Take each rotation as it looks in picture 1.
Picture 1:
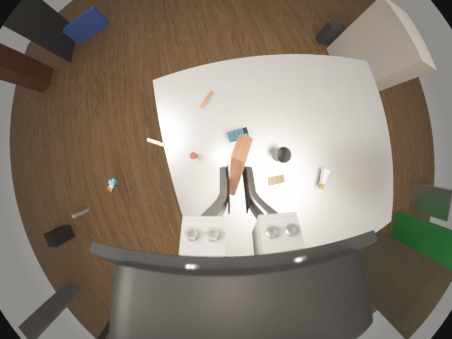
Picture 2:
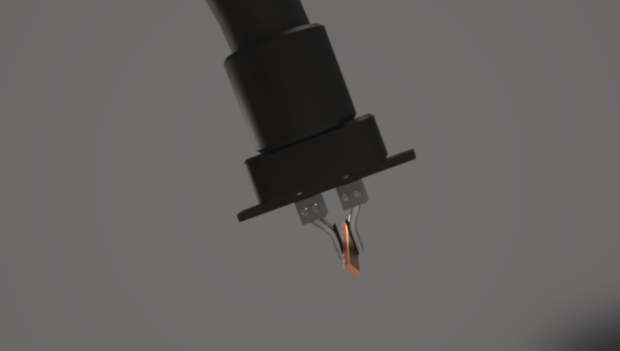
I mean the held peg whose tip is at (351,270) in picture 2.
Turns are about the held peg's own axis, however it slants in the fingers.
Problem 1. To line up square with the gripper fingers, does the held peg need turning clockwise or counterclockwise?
counterclockwise
